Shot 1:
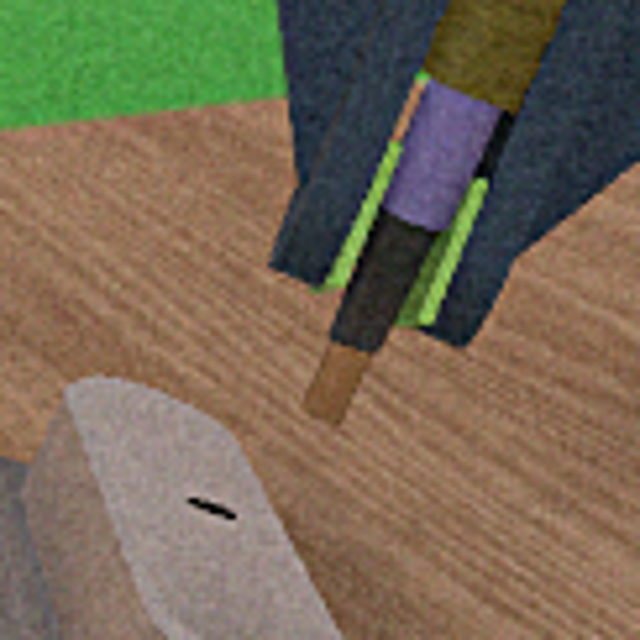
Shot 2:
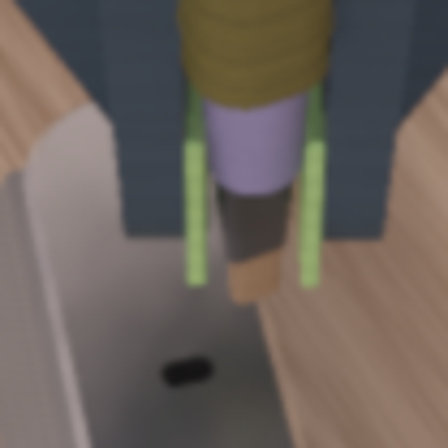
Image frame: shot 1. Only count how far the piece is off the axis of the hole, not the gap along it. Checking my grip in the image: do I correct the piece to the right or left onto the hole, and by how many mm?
Left, 5.8 mm

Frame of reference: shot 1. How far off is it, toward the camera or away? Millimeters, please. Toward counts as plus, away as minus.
-2.9 mm
